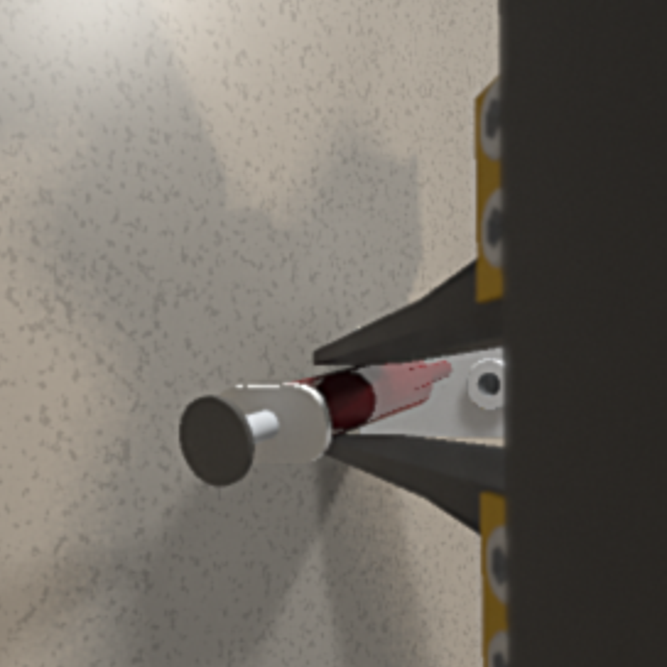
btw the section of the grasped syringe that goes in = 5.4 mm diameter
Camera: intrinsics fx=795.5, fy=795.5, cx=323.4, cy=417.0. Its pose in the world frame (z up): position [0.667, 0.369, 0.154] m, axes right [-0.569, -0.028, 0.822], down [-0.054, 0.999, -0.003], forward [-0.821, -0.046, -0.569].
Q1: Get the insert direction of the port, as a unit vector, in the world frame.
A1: [-0.99, -0.14, 0.00]

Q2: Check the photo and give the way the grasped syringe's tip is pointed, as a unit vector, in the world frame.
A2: [-0.97, -0.24, 0.00]

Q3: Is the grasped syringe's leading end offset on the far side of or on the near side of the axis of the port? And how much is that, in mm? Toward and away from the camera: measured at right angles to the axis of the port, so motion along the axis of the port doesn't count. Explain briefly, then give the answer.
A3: Tip at (444, 369), port at (488, 384)
Gap along the axis ≈ 16.3 mm
Pushed straight in, it lands at (470, 366)
Its miss has a component of 16.3 px to the far side
Scale that way ≈ 3.39 px/mm
Offset = 16.3 / 3.39 = 4.8 mm
Answer: far side, 4.8 mm

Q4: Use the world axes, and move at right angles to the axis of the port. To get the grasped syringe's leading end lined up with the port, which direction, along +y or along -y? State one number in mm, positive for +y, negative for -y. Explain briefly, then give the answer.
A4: Move toward the bottom of the picture ≈ 5.4 mm, along [-0.14, 0.99, 0.07]
Move to the far side ≈ -4.8 mm, along [-0.01, 0.07, -1.00]
y: 5.4 × 0.99 + -4.8 × 0.07 = 5.0 mm
Answer: 5.0

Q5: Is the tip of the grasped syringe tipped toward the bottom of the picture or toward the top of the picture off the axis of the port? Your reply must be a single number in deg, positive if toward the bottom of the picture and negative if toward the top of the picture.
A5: -6

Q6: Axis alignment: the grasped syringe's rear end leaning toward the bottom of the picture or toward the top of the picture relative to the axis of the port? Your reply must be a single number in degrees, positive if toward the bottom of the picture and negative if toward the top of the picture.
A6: 6

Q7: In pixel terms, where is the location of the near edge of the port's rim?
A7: (500, 383)

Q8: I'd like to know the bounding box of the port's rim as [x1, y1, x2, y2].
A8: [477, 372, 500, 396]

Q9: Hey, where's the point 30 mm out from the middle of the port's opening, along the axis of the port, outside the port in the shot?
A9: (440, 391)

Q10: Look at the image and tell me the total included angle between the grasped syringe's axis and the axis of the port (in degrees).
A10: 6°
